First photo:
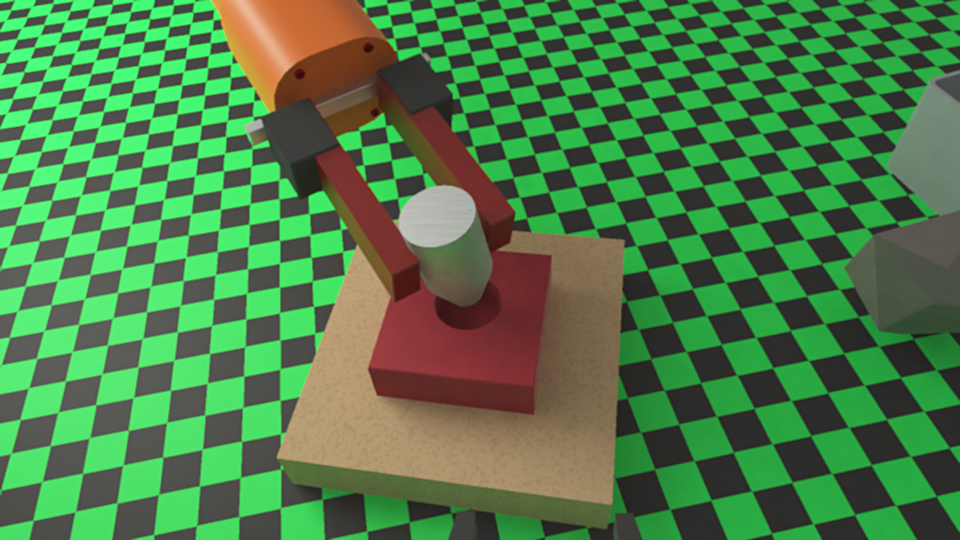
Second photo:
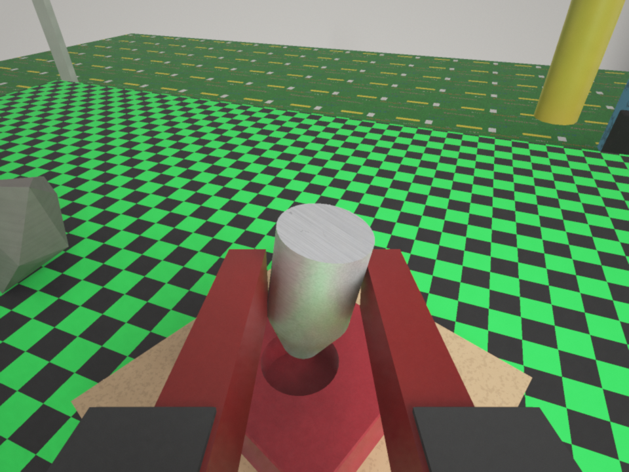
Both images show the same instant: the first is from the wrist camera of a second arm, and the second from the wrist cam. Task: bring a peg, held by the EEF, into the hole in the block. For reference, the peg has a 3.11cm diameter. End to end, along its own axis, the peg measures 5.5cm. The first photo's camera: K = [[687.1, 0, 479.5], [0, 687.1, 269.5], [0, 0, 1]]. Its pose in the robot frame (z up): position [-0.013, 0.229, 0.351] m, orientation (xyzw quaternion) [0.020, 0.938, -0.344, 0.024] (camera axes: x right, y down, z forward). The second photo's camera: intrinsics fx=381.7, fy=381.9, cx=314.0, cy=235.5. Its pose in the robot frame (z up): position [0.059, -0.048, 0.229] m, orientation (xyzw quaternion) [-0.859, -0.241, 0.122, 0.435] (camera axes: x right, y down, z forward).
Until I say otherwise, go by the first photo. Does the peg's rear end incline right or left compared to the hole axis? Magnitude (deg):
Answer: Left, 8 degrees

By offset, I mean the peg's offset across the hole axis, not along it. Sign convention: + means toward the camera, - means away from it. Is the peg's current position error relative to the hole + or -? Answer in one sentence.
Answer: The error is +.

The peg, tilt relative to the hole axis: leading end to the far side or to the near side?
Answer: Far side

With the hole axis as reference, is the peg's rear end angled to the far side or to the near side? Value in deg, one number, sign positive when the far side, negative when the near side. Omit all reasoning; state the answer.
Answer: -4

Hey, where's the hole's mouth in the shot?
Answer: (468, 302)

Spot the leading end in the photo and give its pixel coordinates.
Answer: (466, 292)

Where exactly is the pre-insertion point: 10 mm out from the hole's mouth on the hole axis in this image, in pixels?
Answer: (466, 288)

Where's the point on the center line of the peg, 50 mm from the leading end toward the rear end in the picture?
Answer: (440, 224)

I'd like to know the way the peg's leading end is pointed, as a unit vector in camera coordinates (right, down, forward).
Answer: [0.19, 0.57, 0.80]

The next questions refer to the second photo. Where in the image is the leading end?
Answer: (301, 342)

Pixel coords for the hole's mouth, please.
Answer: (300, 359)

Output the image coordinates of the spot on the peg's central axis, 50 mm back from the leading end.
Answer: (323, 244)

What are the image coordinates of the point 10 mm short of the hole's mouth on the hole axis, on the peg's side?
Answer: (299, 344)

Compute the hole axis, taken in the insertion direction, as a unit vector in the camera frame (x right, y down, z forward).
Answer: [0.00, 0.81, 0.59]

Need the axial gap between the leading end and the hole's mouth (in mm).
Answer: 9.6 mm

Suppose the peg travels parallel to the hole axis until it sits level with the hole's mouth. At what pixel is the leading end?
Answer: (302, 357)

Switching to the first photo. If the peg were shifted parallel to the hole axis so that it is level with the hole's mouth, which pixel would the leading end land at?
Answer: (467, 304)

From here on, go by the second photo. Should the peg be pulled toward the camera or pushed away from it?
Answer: pulled

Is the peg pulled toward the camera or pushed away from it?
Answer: pushed

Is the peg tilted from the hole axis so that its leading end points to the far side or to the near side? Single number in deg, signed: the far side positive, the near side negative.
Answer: 1
